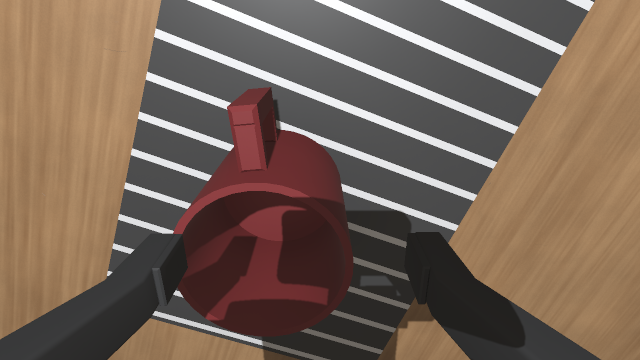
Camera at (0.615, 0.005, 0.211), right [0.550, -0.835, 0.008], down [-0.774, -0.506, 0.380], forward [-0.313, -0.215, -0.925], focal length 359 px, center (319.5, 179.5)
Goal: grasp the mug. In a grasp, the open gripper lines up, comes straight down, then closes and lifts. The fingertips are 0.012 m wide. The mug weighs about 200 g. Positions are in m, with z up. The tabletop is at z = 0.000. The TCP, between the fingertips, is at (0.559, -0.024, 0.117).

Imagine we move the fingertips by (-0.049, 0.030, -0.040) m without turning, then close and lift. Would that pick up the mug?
Yes
